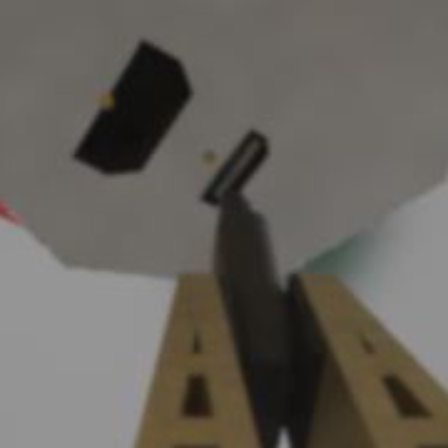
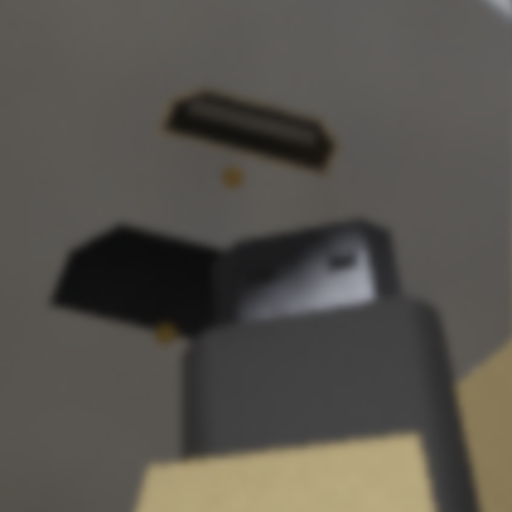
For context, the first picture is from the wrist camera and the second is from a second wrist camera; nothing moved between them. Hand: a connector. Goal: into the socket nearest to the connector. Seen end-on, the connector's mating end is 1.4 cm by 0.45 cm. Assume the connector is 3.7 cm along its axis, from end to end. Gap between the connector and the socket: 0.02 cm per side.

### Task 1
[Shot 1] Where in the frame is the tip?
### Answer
(231, 229)
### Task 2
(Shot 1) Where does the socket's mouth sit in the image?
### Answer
(237, 171)
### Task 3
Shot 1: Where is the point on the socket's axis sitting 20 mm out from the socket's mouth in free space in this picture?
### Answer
(254, 239)
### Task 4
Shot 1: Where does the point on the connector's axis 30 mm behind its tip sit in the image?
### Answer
(253, 370)
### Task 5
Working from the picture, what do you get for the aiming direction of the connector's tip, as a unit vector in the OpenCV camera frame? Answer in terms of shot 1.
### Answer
[0.04, -0.61, 0.79]
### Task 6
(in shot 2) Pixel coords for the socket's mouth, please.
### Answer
(253, 128)
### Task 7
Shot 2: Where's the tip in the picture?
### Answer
(302, 248)
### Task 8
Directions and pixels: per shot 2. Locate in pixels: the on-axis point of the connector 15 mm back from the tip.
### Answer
(320, 417)
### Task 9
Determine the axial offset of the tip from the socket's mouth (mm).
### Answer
12 mm
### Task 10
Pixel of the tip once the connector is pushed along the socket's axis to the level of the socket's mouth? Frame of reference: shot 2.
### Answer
(296, 141)
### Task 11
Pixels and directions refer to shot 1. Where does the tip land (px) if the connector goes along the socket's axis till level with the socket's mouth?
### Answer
(223, 190)
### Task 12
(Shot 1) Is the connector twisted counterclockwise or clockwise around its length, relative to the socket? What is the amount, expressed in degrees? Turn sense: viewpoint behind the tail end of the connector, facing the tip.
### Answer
Counterclockwise, 29°
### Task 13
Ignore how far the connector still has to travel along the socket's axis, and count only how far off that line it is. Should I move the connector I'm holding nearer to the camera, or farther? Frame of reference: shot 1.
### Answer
I should move it nearer.
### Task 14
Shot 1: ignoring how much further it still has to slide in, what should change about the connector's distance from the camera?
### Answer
make it closer
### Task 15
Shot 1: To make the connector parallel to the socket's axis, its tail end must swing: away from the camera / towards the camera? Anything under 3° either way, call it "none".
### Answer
none
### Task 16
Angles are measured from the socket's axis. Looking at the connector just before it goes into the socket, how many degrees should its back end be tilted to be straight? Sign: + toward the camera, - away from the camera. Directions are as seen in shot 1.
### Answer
+2°
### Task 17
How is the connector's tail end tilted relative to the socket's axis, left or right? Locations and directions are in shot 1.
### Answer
Left
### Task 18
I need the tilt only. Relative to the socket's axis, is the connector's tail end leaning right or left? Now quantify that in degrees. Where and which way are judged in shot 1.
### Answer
Left, 2°
